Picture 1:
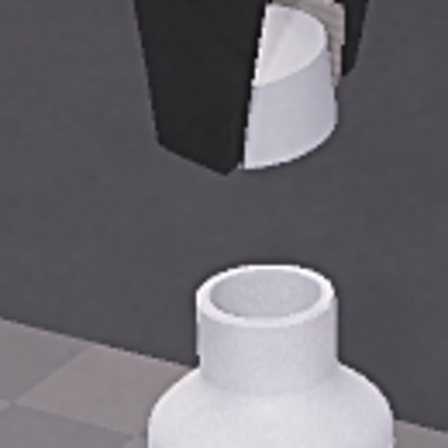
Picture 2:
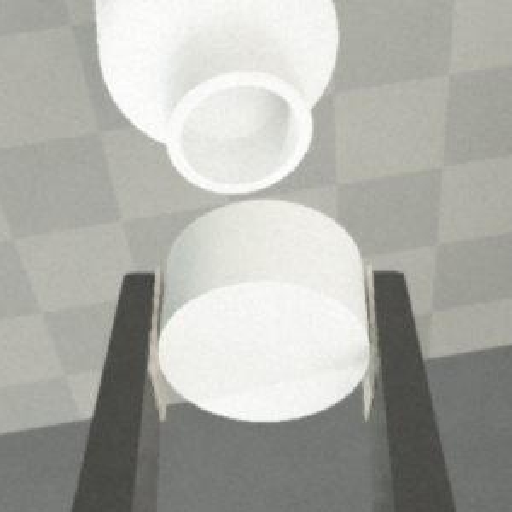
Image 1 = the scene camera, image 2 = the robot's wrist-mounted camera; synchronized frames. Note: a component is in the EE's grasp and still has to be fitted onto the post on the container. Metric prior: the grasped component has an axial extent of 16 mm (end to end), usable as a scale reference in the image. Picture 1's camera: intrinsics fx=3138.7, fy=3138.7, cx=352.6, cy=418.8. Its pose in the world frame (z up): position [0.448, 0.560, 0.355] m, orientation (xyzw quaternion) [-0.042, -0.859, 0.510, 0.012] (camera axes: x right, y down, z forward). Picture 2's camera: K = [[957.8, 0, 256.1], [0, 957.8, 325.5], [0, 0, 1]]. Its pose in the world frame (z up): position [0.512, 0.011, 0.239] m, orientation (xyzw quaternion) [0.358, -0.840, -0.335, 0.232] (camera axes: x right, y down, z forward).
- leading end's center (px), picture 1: (255, 126)
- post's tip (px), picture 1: (265, 293)
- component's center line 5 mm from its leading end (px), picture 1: (251, 101)
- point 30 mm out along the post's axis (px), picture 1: (259, 137)
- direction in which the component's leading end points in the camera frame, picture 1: [0.12, 0.80, 0.58]
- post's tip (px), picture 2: (240, 137)
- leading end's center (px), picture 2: (264, 274)
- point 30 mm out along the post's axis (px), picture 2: (269, 259)
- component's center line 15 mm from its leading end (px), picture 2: (263, 352)
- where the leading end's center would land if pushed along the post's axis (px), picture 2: (233, 138)
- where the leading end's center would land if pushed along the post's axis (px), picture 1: (262, 296)

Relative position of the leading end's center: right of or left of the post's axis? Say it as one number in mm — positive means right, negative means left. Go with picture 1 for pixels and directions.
-0.5

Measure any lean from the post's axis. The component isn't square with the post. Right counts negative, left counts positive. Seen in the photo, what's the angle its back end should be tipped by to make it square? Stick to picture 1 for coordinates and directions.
-5.7°

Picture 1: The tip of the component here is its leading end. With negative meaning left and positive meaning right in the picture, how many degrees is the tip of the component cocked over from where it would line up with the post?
5.7°

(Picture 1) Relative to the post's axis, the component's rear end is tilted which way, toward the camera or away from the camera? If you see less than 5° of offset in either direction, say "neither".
toward

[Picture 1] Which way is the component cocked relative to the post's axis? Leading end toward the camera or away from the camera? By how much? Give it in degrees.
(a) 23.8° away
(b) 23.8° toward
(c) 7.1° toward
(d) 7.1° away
d

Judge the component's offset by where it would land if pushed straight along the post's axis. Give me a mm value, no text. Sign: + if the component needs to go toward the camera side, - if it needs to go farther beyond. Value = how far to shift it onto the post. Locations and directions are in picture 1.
-1.0

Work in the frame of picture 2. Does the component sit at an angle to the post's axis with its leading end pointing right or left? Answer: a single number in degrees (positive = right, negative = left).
+8.9

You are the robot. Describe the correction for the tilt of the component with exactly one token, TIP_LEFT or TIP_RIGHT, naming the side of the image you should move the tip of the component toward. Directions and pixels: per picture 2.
TIP_LEFT
